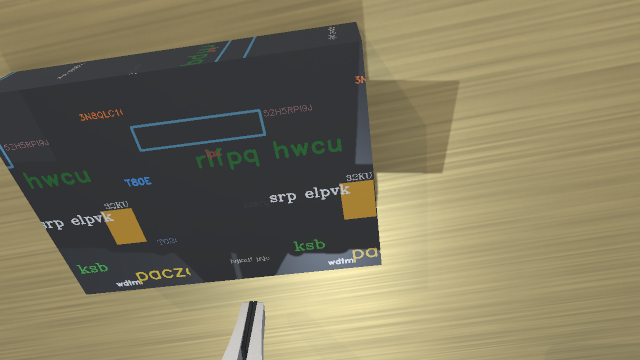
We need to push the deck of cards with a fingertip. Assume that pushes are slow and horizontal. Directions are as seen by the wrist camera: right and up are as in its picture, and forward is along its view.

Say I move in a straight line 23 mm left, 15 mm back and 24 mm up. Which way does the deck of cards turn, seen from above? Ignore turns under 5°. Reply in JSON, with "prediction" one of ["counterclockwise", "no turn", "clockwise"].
{"prediction": "clockwise"}
